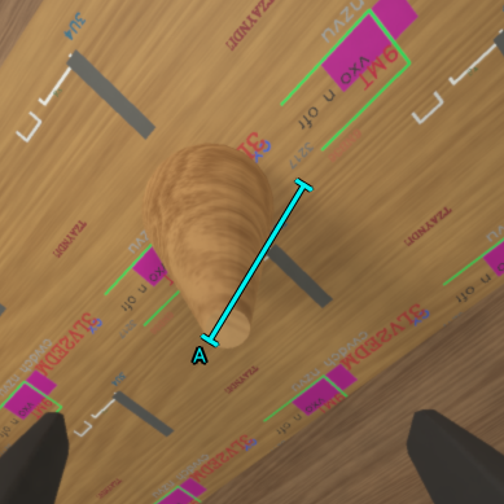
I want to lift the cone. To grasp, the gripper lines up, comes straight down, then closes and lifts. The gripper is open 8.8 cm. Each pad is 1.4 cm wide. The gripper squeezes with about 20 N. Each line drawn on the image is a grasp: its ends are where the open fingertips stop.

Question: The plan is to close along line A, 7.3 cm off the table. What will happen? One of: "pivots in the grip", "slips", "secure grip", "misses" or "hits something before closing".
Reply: slips
